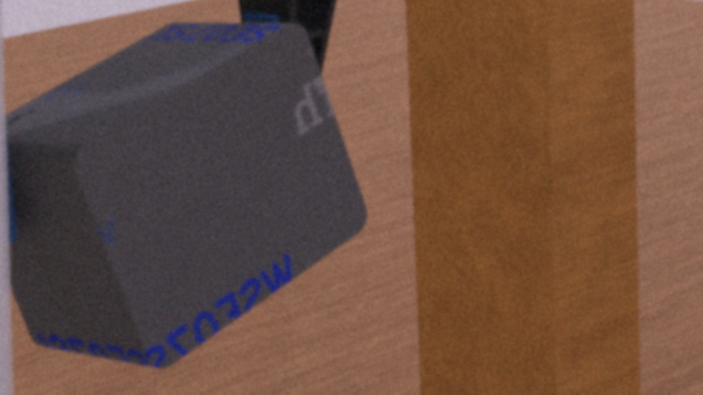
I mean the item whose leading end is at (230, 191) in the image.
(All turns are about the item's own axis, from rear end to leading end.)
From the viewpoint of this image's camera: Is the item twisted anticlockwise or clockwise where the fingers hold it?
anticlockwise

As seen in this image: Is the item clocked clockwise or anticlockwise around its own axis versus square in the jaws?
anticlockwise

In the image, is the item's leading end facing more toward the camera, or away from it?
toward

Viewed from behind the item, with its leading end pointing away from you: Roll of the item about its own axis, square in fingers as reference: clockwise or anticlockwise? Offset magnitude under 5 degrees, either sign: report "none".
clockwise

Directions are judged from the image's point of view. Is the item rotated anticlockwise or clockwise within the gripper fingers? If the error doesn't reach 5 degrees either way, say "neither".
anticlockwise
